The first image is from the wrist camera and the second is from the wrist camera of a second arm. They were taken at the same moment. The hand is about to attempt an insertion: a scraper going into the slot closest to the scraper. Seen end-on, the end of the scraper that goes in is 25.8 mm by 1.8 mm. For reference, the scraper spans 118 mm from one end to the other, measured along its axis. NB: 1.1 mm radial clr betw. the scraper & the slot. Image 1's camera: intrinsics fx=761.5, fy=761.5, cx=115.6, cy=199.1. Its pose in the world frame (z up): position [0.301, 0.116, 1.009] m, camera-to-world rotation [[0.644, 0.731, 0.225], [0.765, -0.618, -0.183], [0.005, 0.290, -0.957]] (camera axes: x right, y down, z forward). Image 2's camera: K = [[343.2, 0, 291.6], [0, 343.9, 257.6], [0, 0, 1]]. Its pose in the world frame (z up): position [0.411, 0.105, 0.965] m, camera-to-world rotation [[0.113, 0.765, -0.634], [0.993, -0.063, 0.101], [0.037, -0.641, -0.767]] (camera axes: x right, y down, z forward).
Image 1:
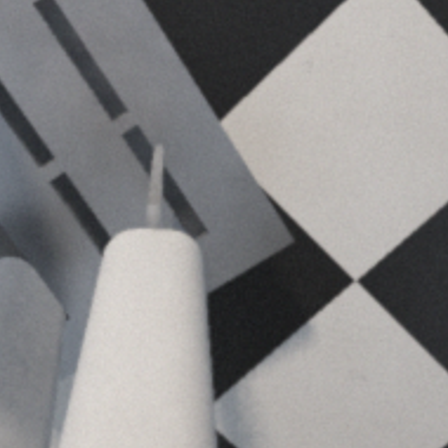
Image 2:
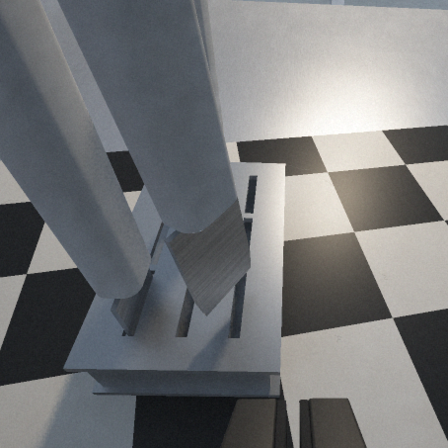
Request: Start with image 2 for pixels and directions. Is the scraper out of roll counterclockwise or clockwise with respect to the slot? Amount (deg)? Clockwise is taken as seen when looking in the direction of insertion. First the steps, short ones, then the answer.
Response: Across its tip, its midline runs from [206, 315] to [249, 267]
Matched to the slot, that would run from [224, 319] to [232, 263]
So it's rolled about 33° clockwise
Final answer: Clockwise, 33°
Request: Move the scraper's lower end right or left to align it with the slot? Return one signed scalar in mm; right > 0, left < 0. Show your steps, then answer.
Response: Tip at [229, 290], slot at [238, 303]
Gap along the axis ≈ 8.4 mm
Pushed straight in, it lands at [231, 303]
Its miss has a component of 6.5 px left
Scale that way ≈ 2.77 px/mm
Offset = 6.5 / 2.77 = 2.3 mm
Final answer: +2.3
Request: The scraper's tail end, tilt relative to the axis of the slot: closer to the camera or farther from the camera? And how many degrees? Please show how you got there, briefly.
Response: Tip at [229, 290]
50 mm back along its center line: [187, 168]
If it were straight, that would be at [207, 169]
The difference has a component of 3.8 px farther from the camera
At about 2.52 px/mm, that's 3.8 / 2.52 = 1.5 mm
Its tail end leans asin(1.5 / 50) = 2° that way, so its tip points closer to the camera
Final answer: Farther, 2°
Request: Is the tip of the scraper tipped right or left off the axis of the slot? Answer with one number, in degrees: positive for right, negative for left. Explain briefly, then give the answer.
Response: Tip at [229, 290]
50 mm back along its center line: [187, 168]
If it were straight, that would be at [207, 169]
The difference has a component of 19.3 px left
At about 4.34 px/mm, that's 19.3 / 4.34 = 4.4 mm
Its tail end leans asin(4.4 / 50) = 5° that way, so its tip points right
Final answer: +5
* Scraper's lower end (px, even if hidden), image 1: [159, 203]
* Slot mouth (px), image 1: [166, 185]
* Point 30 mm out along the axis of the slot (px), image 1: [178, 233]
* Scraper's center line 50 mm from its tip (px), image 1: [150, 328]
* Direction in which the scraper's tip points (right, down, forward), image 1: [0.08, -0.33, 0.94]
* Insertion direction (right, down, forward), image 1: [-0.01, -0.29, 0.96]
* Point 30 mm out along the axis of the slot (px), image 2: [229, 249]
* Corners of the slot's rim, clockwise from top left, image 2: [236, 272], [246, 272], [239, 338], [227, 338]
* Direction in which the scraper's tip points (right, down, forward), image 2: [0.06, 0.65, 0.76]
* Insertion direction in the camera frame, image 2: [-0.04, 0.64, 0.77]
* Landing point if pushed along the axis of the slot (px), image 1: [156, 191]
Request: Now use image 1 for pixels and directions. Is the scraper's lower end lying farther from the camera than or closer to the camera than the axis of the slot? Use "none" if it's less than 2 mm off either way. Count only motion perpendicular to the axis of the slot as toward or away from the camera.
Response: none
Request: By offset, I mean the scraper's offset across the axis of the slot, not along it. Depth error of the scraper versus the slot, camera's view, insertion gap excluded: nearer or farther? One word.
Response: farther
